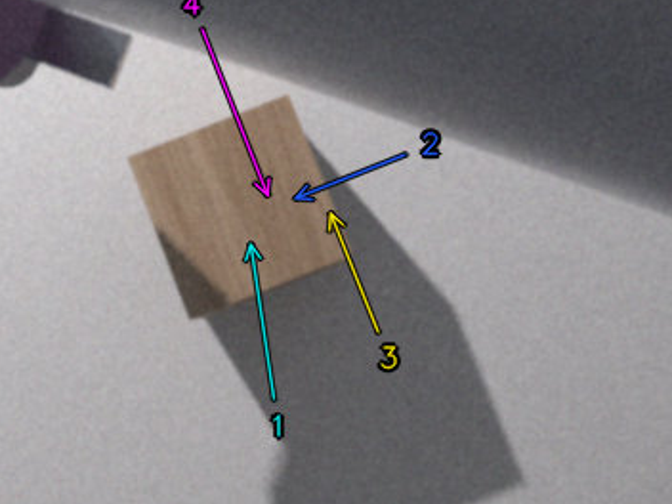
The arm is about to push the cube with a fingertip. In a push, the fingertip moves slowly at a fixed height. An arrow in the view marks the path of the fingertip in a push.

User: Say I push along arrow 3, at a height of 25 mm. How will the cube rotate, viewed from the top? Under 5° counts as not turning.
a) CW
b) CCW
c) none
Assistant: b
